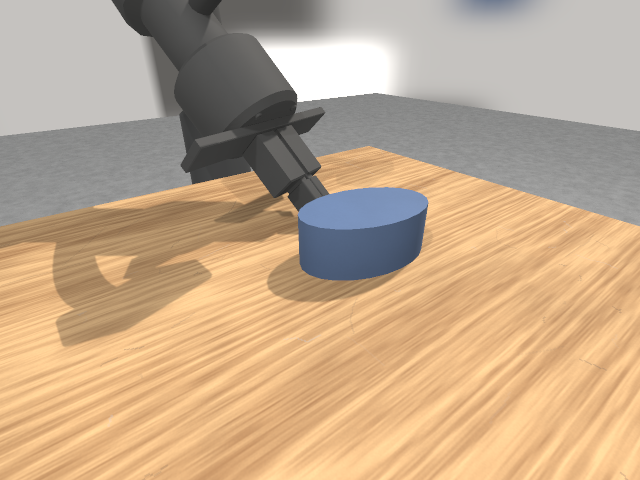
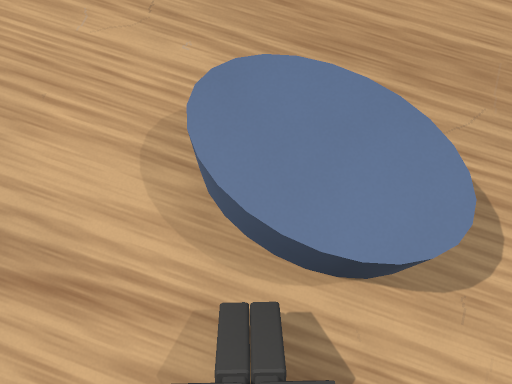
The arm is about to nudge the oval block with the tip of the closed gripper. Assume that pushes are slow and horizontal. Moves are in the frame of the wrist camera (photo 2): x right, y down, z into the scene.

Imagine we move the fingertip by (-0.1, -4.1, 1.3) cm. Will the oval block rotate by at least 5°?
Yes.

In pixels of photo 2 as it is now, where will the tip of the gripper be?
(245, 175)

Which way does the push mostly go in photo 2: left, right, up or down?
up

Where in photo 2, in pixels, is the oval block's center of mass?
(317, 171)

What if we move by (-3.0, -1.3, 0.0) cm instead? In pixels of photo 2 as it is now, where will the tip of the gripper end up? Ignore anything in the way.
(136, 280)

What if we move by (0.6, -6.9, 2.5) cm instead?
(268, 91)
